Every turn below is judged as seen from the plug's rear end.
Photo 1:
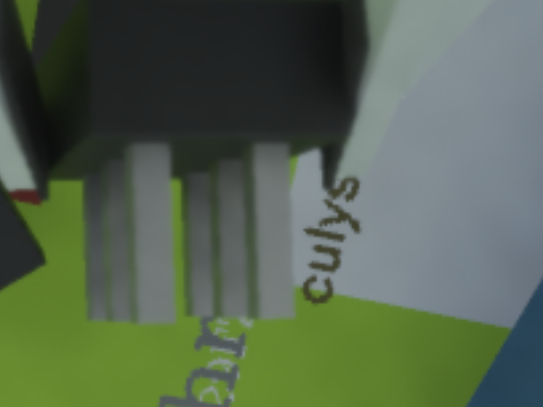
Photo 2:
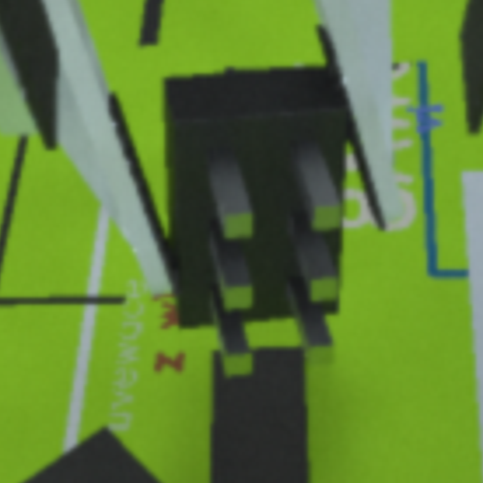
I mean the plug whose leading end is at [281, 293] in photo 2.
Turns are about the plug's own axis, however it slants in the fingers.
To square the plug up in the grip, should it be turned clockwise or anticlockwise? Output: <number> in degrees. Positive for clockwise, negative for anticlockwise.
15
